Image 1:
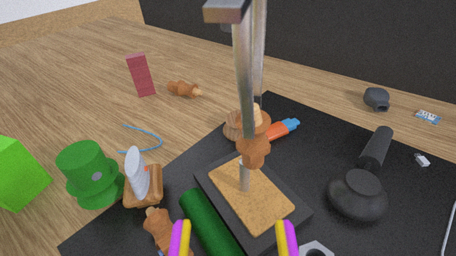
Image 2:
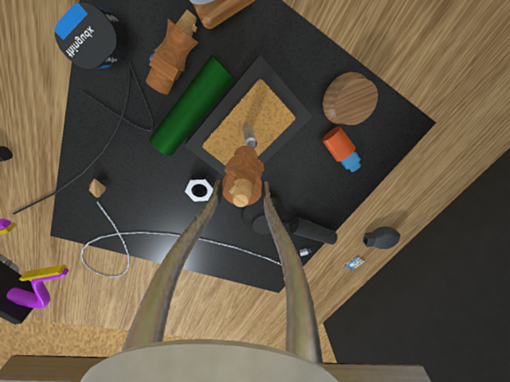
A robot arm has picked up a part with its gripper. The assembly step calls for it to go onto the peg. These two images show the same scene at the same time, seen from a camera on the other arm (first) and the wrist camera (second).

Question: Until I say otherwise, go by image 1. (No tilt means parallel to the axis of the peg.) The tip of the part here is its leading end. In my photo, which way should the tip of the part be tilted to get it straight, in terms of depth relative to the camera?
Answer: Toward the camera
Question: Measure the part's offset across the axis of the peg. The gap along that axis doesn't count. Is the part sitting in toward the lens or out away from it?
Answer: in
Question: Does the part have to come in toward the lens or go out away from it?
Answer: out
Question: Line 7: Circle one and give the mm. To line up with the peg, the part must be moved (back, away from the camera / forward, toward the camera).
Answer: Back, away from the camera, 7.1 mm
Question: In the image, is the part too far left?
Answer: No
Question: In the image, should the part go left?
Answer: Yes
